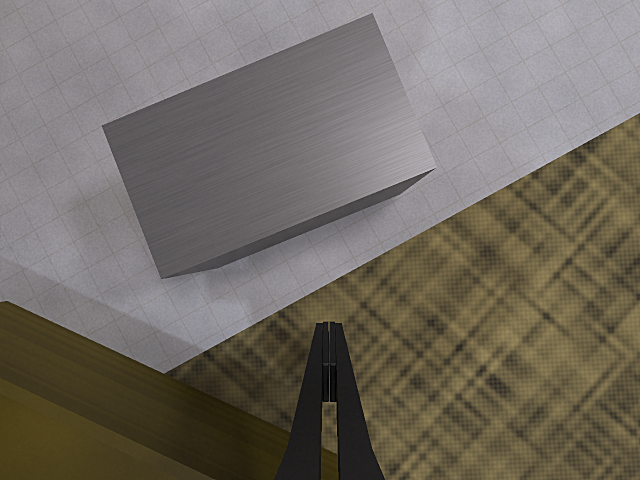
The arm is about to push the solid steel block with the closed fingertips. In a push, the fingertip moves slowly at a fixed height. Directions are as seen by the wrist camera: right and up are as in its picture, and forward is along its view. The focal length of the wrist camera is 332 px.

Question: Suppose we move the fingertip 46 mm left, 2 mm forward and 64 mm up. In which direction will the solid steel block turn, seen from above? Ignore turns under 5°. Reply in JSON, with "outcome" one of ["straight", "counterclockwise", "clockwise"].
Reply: {"outcome": "clockwise"}

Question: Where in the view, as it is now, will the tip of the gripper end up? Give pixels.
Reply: (200, 157)

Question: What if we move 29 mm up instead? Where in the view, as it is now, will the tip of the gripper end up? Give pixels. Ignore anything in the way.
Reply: (328, 255)

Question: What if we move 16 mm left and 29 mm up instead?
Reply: (282, 255)
